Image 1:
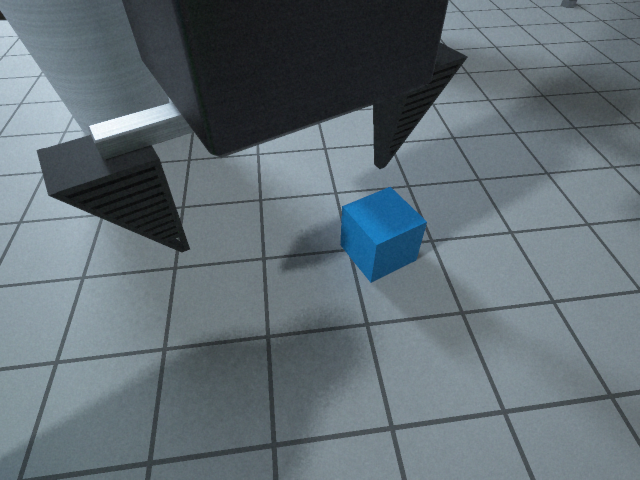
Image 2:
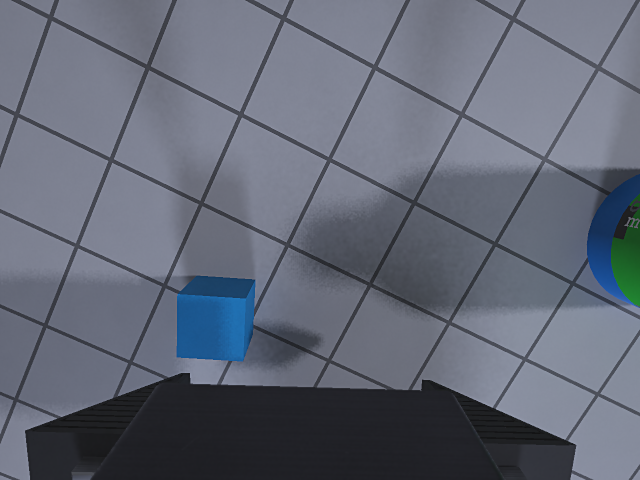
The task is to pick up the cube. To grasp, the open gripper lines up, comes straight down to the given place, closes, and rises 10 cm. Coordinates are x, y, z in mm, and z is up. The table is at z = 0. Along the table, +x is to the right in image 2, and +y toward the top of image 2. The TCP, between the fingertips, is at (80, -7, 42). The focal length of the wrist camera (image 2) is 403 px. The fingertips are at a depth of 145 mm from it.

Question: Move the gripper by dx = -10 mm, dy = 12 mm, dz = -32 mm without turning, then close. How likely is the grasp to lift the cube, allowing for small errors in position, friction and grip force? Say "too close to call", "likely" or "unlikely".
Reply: too close to call

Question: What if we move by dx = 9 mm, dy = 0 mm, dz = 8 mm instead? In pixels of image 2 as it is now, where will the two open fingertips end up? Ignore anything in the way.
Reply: (210, 390) and (454, 397)

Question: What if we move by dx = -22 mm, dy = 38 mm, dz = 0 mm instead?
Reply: (119, 275) and (363, 284)
